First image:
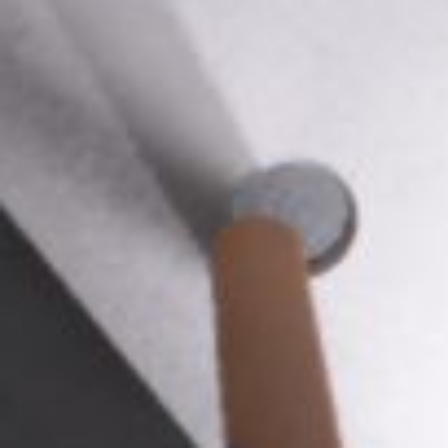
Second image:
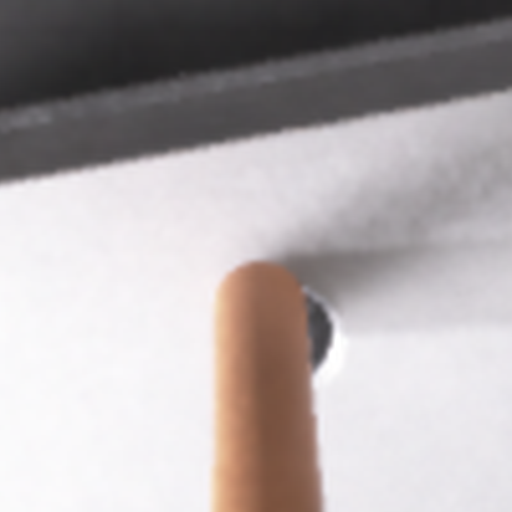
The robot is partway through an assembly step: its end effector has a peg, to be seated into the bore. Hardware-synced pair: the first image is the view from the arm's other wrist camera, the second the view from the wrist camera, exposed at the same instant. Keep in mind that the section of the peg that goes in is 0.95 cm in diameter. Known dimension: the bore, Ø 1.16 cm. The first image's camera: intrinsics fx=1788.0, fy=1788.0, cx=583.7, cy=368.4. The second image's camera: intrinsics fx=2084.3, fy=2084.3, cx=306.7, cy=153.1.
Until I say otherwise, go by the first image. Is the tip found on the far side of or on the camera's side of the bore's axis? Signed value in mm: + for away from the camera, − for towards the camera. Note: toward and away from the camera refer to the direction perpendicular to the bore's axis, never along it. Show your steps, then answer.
The first image: tip at x=256, y=256, bore at x=290, y=220
The second image: tip at x=259, y=302, bore at x=279, y=343
Let g be the gap along the axis, d the offset away from the first image's camera, and s the offset to the right in the first image
s ≈ -3.8 mm
In the first image it looks 3.3 mm out along the axis: 0.37 g + 0.93 d + 0.03 s = 3.3
In the second image it looks -4.4 mm out along the axis: 0.36 g - 0.34 d + 0.87 s = -4.4
Solving: g = 0.3 mm, d = 3.5 mm
So: 3.5
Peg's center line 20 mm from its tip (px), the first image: x=267, y=339
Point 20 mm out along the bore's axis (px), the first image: x=301, y=302
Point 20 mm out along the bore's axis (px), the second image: x=284, y=419
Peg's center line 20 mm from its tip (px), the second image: x=262, y=380
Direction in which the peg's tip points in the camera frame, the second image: [-0.04, -0.30, 0.95]
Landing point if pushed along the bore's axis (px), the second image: x=259, y=301
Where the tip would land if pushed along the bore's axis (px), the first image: x=256, y=255

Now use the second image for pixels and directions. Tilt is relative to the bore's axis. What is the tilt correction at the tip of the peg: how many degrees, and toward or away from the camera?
2° away from the camera

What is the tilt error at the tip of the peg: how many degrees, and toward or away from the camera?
2° toward the camera
